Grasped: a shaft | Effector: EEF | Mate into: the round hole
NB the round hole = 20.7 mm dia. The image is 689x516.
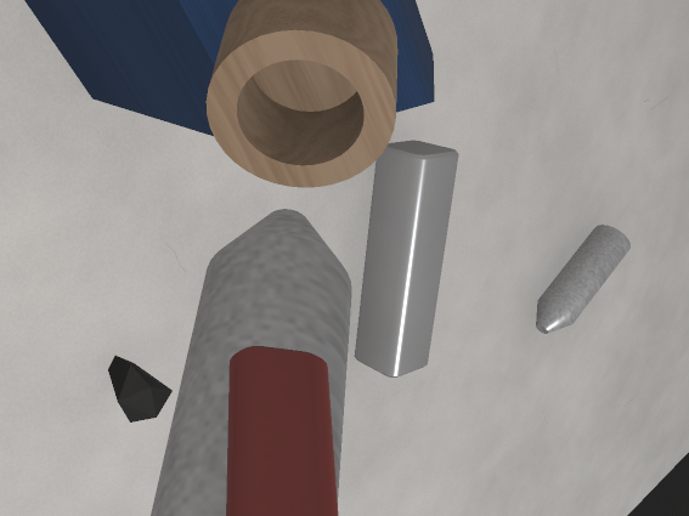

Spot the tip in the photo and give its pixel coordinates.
[287, 225]
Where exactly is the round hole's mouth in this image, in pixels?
[299, 115]
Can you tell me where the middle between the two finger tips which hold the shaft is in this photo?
[252, 420]
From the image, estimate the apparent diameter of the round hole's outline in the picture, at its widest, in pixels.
127
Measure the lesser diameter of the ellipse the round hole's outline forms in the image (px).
104
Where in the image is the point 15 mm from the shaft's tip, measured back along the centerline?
[275, 306]
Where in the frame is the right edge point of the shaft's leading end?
[309, 229]
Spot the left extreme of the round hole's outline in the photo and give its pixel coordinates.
[236, 106]
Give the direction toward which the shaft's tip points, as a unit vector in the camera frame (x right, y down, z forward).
[0.13, -0.75, 0.65]
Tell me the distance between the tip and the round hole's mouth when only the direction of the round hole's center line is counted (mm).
25
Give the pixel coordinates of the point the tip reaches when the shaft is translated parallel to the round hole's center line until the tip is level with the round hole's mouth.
[303, 116]
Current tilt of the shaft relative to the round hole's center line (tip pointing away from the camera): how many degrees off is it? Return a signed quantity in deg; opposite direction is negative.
0
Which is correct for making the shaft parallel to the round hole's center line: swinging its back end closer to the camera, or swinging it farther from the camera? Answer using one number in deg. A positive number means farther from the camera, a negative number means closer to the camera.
0
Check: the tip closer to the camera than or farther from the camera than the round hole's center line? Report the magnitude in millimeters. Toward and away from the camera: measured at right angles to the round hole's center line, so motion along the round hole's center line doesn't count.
0 mm
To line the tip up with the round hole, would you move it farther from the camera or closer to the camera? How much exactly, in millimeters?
0 mm
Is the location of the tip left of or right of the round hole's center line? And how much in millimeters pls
1 mm right
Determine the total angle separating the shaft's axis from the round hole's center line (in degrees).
0
